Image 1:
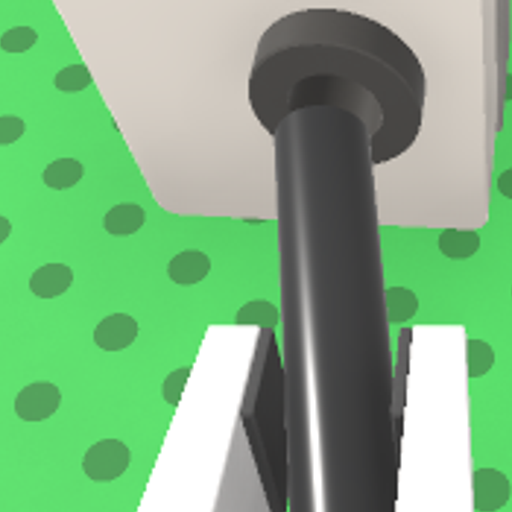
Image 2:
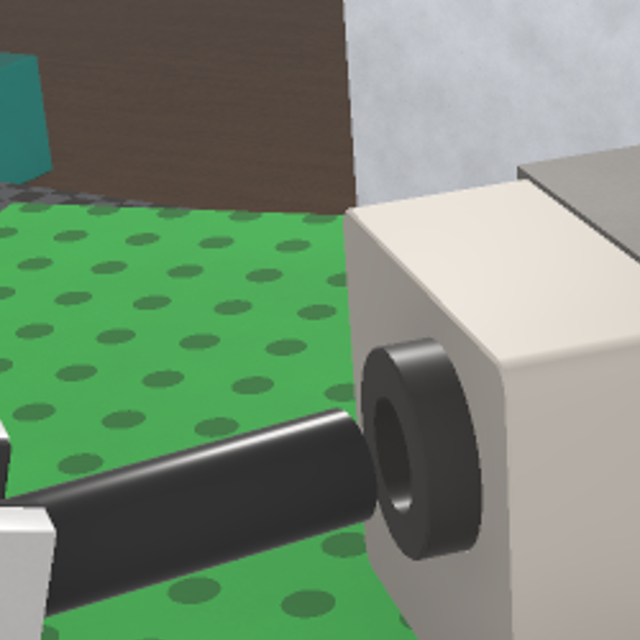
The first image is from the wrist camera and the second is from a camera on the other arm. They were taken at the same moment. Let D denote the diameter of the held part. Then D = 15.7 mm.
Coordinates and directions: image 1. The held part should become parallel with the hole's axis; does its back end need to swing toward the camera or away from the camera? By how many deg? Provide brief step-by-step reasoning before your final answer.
If it were straight, the held part would be seen about 50° from end-on
It's seen about 47° from end-on
Its back end leans 50 - 47 = 3° toward the camera, so its tip points away from the camera
=> away, 3 degrees
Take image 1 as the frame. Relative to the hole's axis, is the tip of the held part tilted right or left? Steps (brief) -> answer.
Tip at [322, 140]
50 mm back along its center line: [341, 406]
If it were straight, that would be at [270, 409]
The difference has a component of 68.1 px right
At about 7.13 px/mm, that's 68.1 / 7.13 = 9.6 mm
Its back end leans asin(9.6 / 50) = 11° that way, so its tip points left
=> left
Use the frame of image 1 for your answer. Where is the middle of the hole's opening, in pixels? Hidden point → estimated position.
[335, 110]
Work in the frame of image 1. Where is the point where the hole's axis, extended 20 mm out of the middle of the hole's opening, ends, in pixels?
[317, 206]
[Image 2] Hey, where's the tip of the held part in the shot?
[348, 464]
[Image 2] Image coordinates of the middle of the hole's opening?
[392, 454]
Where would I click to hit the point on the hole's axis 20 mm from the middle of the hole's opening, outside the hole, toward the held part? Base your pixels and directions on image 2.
[246, 482]
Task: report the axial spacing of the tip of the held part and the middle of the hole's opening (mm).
5.7 mm
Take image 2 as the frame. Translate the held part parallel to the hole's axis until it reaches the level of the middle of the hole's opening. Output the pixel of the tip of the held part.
[389, 457]
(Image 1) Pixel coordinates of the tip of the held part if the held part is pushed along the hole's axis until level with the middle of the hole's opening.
[327, 114]
